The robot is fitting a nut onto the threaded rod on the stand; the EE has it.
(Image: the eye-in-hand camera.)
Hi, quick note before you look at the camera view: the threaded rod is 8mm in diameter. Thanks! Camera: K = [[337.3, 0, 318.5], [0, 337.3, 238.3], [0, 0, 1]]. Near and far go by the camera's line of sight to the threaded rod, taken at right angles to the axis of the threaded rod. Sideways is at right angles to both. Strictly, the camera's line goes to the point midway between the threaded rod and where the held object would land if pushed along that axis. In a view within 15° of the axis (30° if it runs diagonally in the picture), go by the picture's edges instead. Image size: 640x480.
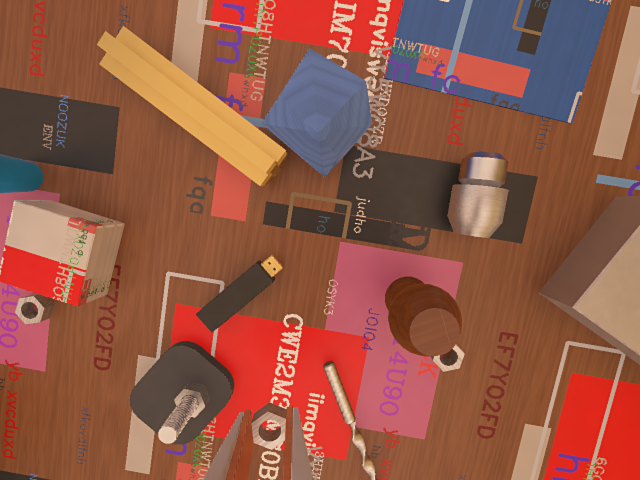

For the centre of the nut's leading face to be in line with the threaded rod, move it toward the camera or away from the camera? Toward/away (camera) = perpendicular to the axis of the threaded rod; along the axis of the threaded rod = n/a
away
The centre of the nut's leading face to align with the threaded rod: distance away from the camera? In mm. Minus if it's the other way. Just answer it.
+26.0
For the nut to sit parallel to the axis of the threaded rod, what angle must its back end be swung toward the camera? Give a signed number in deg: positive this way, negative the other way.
-5.0
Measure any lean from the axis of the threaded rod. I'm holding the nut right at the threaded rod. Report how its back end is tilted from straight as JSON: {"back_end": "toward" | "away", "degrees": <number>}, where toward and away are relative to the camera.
{"back_end": "toward", "degrees": 5.0}
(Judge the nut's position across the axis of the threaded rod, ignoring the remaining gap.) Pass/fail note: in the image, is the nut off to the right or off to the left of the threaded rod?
Off to the right
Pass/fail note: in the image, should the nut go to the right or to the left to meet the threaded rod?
To the left
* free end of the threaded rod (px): (167, 435)
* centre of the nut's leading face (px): (271, 419)
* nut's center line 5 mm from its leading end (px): (270, 427)
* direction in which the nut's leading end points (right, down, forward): [-0.06, -0.06, 1.00]
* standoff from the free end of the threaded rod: 0.9 mm
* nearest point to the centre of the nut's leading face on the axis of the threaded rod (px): (166, 436)
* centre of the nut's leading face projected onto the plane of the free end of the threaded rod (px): (271, 418)
